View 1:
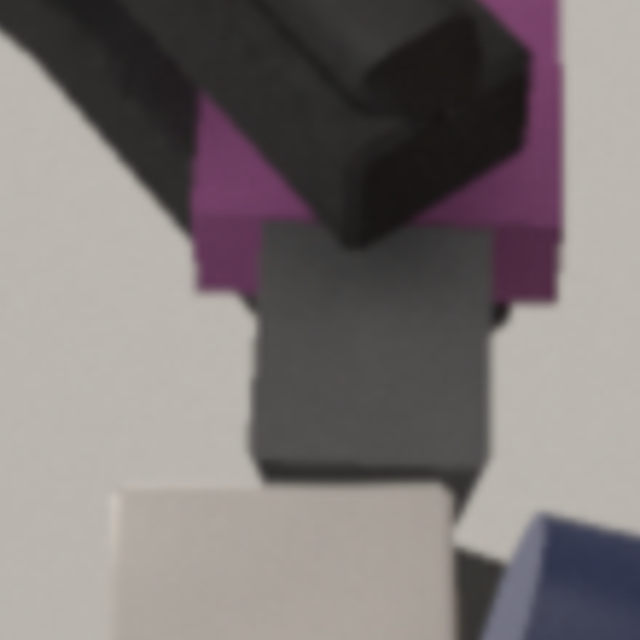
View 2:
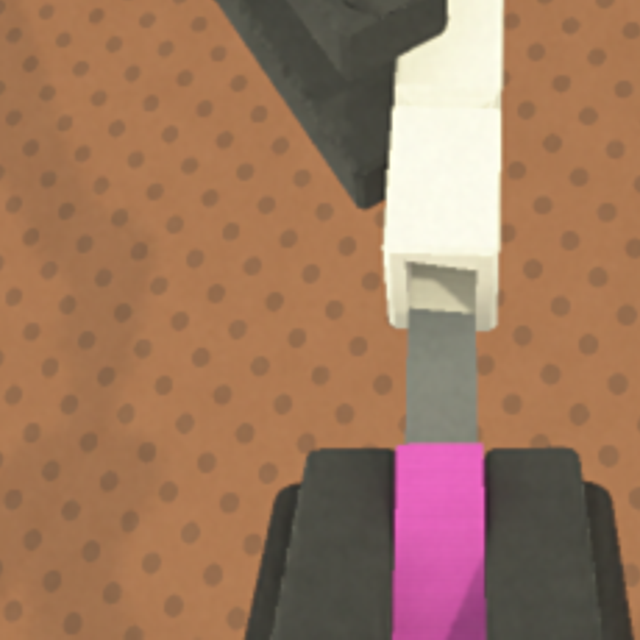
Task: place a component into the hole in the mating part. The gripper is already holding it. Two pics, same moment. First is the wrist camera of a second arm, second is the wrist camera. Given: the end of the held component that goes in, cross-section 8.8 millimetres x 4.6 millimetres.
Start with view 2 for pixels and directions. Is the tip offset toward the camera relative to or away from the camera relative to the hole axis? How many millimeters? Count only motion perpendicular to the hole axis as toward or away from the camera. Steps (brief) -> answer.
View 2: tip at (443, 332), hole at (441, 293)
View 1: tip at (367, 496), hole at (285, 531)
Let g be the gap along the axis, d the offset away from view 2's camera, and s the offset to the right in view 2
s ≈ 0.2 mm
In view 2 it looks 2.7 mm out along the axis: 0.89 g + 0.45 d = 2.7
In view 1 it looks 3.0 mm across the axis (right is positive): 1.0 d + 0.06 s = 3.0
Solving: g = 1.5 mm, d = 3.0 mm
Answer: 3.0 mm away
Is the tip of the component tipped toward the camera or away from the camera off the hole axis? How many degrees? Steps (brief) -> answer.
If it were straight, the component would be seen about 65° from end-on
It's seen about 67° from end-on
Its tail end leans 67 - 65 = 2° away from the camera, so its tip points toward the camera
Answer: 2° toward
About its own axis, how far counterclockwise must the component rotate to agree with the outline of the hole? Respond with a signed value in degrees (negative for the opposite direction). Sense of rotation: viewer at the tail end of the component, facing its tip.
-1
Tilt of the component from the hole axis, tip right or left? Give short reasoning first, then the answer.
Tip at (443, 332)
10 mm back along its center line: (442, 477)
If it were straight, that would be at (437, 475)
The difference has a component of 5.5 px right
At about 15.25 px/mm, that's 5.5 / 15.25 = 0.4 mm
Its tail end leans asin(0.4 / 10) = 2° that way, so its tip points left
Answer: left
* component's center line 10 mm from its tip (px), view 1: (376, 266)
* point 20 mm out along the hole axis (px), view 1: (292, 79)
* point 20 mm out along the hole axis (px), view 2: (428, 597)
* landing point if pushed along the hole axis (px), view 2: (444, 313)
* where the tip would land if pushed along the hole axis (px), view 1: (367, 533)
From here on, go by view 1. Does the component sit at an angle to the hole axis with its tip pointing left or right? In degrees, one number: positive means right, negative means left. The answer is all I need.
-2
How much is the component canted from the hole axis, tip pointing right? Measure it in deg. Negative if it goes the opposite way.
-2
